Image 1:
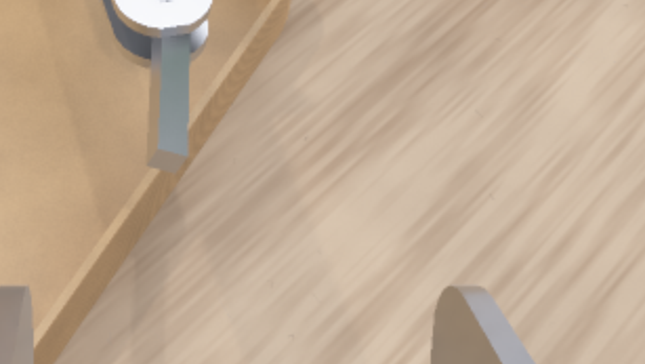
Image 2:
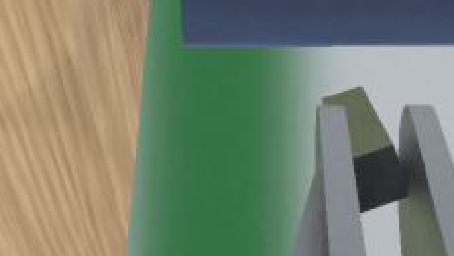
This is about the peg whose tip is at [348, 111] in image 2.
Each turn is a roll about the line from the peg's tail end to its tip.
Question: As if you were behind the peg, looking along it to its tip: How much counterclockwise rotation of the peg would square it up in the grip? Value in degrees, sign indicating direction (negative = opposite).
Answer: -19

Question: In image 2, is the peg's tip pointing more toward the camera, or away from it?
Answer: away

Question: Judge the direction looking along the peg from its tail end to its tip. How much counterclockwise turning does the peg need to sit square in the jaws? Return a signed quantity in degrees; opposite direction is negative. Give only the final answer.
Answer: -19

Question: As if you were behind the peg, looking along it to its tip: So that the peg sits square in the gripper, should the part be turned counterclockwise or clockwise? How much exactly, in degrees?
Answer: clockwise, 19 deg

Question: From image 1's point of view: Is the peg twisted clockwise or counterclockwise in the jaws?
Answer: clockwise
